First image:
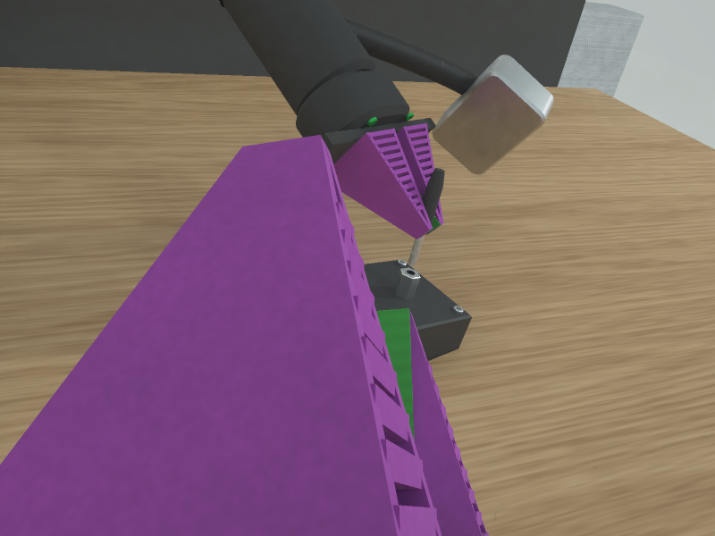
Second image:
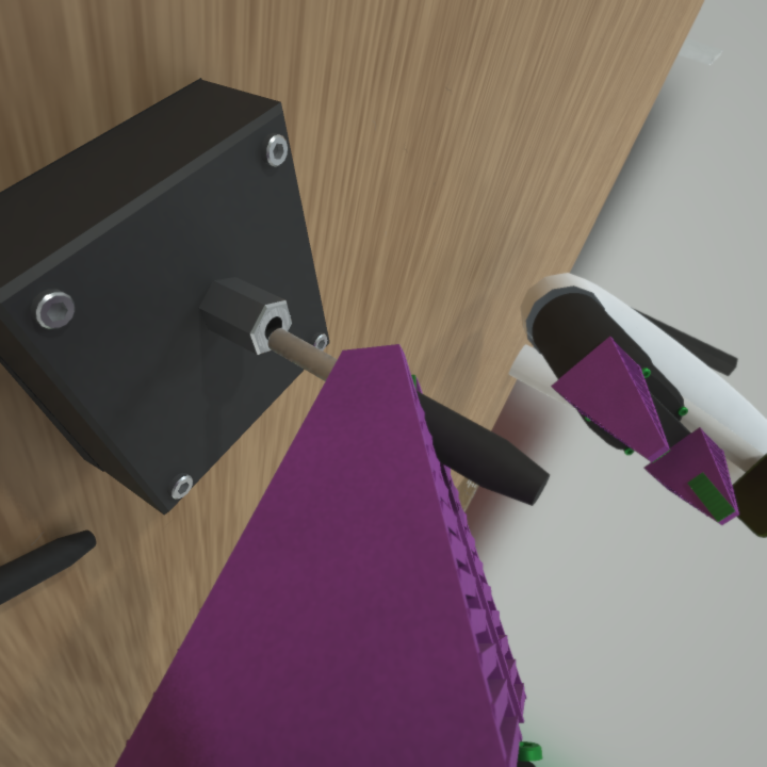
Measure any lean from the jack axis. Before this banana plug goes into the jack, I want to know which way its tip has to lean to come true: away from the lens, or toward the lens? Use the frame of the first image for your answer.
Away from the lens
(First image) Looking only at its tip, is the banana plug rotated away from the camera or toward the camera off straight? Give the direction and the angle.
Toward the camera, 2°
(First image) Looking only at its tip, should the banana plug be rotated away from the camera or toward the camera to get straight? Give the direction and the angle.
Away from the camera, 2°
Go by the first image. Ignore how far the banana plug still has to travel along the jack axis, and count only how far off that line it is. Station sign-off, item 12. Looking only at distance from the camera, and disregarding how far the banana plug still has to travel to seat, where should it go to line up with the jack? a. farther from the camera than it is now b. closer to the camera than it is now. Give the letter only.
b
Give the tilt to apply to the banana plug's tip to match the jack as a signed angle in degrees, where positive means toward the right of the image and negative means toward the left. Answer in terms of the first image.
-2°
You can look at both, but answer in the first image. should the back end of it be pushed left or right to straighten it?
right
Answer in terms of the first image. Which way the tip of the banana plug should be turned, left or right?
It should be turned to the left.
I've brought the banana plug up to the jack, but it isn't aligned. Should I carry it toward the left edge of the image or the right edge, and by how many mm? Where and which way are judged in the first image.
The right edge, 1 mm
